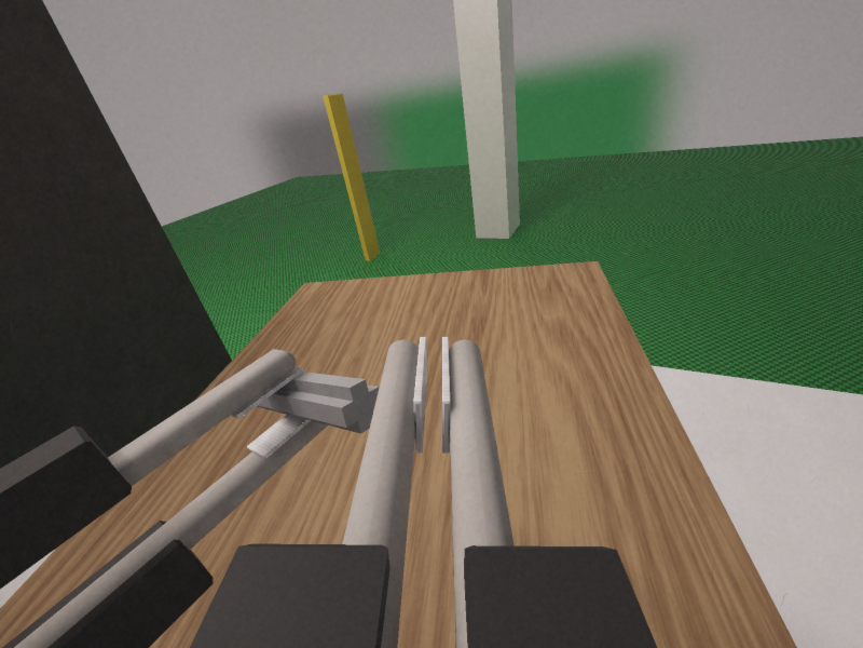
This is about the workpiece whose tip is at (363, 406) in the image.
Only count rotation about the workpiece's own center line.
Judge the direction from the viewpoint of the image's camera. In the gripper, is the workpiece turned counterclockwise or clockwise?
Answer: Clockwise

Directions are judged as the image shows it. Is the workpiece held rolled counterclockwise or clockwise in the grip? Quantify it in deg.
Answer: Clockwise, 14°

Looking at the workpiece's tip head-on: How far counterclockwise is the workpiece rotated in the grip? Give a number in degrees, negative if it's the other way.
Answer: -14

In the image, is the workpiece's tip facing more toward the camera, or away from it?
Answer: Toward
